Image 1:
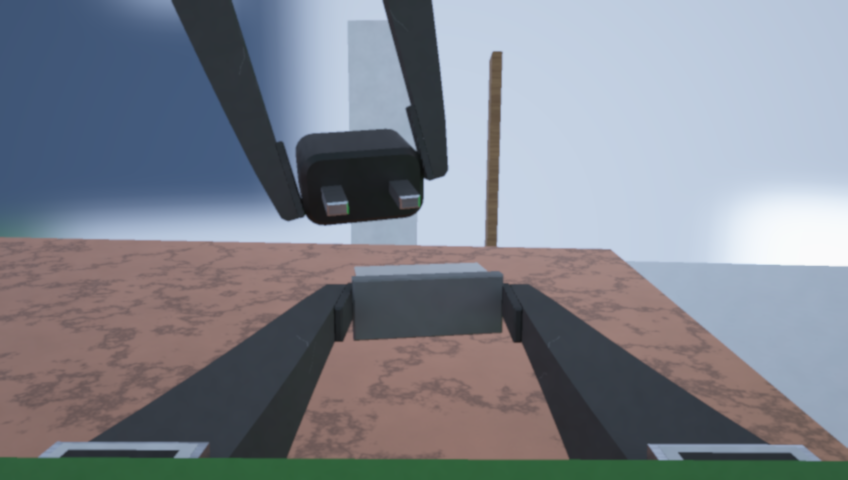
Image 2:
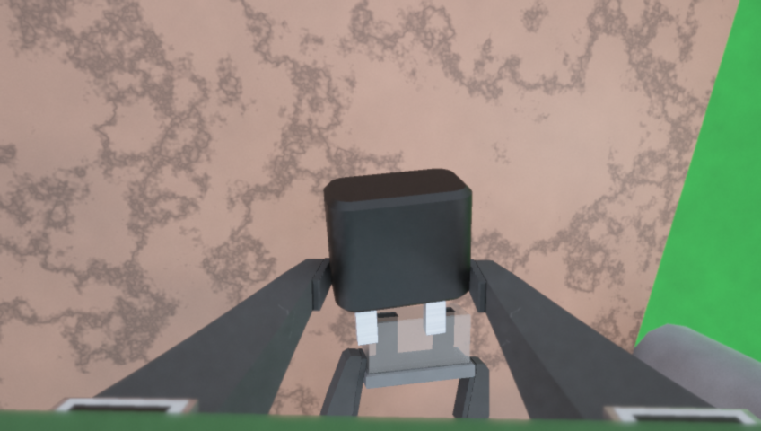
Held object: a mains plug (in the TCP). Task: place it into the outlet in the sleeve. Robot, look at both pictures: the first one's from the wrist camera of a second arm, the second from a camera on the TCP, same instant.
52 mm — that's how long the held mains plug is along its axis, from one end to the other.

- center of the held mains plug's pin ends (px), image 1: [374, 205]
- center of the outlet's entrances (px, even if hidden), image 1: [416, 286]
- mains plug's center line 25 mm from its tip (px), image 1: [361, 182]
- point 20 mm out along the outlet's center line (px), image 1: [407, 272]
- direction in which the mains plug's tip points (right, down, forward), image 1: [0.25, 0.37, -0.89]
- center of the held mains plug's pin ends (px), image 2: [401, 336]
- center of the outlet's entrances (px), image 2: [415, 312]
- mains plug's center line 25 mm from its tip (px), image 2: [398, 267]
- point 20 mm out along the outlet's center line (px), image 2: [416, 259]
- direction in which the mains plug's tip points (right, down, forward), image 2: [0.04, 0.92, 0.38]
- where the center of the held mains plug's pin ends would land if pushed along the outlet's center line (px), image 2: [401, 341]
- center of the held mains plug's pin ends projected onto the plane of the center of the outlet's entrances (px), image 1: [375, 206]
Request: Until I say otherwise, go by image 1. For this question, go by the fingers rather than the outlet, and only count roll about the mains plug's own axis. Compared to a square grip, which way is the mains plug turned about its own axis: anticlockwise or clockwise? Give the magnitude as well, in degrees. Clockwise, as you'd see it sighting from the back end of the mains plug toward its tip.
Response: anticlockwise, 12 deg
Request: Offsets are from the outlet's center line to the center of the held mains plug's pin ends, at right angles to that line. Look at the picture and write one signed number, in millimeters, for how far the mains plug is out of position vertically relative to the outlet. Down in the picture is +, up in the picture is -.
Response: -25 mm
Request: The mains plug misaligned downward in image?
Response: No
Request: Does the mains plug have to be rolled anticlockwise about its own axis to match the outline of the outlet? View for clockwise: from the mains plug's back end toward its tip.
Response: yes
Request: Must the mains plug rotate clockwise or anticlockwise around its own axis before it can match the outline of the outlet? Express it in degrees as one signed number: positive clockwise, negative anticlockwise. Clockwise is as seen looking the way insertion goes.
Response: -3
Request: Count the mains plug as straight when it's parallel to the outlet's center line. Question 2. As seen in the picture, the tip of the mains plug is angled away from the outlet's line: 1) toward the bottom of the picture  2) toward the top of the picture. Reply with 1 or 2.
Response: 1
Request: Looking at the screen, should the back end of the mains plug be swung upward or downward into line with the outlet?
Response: downward
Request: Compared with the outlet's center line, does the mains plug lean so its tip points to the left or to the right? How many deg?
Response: right, 5 deg
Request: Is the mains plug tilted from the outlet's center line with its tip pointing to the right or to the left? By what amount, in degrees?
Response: right, 5 deg
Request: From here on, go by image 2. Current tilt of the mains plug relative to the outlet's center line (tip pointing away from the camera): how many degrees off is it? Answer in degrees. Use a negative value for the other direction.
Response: +13
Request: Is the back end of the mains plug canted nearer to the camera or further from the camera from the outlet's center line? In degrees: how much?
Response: nearer, 13 deg
